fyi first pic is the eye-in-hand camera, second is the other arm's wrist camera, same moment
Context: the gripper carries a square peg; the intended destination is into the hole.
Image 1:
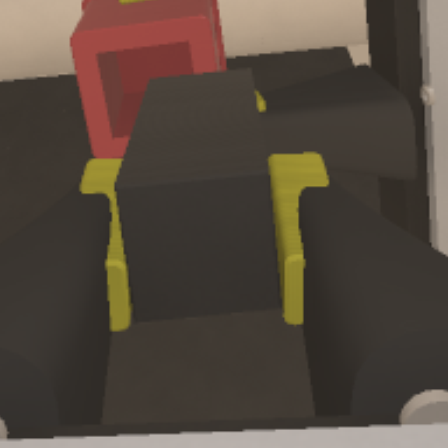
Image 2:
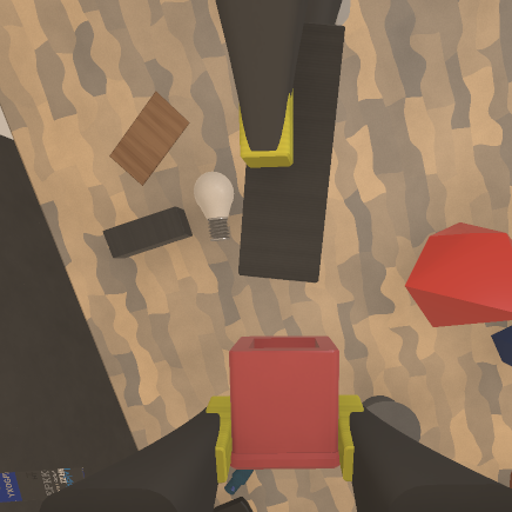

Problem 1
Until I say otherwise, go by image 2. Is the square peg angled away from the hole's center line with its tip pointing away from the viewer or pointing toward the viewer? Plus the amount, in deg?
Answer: 0 degrees
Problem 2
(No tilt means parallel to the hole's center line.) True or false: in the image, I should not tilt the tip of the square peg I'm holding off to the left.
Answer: True
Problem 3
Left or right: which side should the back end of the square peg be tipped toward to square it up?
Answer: Left
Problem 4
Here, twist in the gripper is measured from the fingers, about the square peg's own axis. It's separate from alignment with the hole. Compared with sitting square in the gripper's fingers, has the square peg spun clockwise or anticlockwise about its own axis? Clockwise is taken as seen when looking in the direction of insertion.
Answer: anticlockwise
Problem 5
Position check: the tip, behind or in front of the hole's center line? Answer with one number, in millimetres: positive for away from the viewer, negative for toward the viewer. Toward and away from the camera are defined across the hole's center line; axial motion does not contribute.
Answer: -11
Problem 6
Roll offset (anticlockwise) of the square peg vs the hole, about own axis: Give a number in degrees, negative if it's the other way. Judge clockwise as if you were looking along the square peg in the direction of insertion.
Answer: -2
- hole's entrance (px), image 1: [149, 90]
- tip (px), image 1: [205, 121]
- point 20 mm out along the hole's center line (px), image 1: [143, 129]
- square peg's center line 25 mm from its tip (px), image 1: [203, 168]
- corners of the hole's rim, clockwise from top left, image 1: [95, 53], [188, 40], [202, 126], [112, 138]
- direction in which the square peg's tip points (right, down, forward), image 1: [-0.02, -0.24, 0.97]
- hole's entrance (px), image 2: [284, 342]
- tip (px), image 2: [280, 279]
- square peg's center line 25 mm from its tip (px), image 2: [289, 174]
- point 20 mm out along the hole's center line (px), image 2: [283, 271]
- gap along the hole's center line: 18 mm
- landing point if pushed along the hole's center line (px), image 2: [280, 349]
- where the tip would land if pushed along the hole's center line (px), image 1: [205, 87]
